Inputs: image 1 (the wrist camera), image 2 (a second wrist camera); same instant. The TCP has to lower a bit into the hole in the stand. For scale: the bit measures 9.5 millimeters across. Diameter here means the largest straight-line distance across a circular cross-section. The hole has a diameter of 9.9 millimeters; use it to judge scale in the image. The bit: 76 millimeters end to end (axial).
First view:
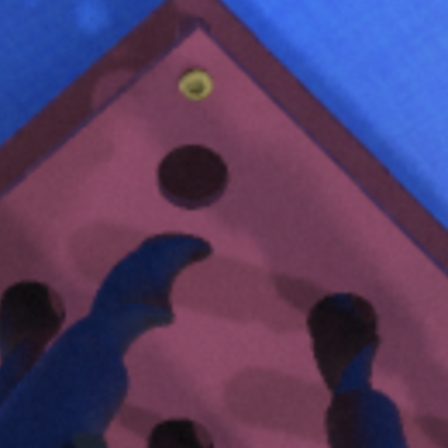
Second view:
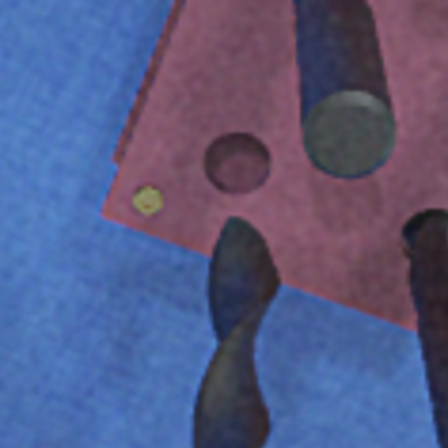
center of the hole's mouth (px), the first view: (192, 177)
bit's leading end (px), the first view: (175, 248)
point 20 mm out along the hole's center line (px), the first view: (196, 247)
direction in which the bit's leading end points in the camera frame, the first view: [0.31, -0.23, 0.92]
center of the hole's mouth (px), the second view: (237, 164)
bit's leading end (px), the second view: (247, 239)
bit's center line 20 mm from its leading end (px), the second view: (238, 352)
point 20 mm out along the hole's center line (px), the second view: (235, 228)
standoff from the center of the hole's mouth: 19.3 mm
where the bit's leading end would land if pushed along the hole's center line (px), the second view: (248, 177)
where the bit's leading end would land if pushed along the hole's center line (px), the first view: (173, 181)

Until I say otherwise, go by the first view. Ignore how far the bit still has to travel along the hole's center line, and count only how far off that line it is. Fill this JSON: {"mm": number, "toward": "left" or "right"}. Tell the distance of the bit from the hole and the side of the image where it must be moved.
{"mm": 2.5, "toward": "right"}

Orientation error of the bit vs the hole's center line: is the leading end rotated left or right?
right

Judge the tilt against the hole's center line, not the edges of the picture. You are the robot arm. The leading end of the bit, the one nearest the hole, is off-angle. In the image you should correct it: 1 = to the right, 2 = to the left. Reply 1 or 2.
2

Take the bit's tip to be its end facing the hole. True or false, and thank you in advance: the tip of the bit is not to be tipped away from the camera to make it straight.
True

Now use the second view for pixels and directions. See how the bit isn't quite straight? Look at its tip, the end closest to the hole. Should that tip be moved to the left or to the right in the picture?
Left

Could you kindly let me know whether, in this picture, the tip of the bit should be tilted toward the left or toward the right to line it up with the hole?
The tip should be tilted toward the left.
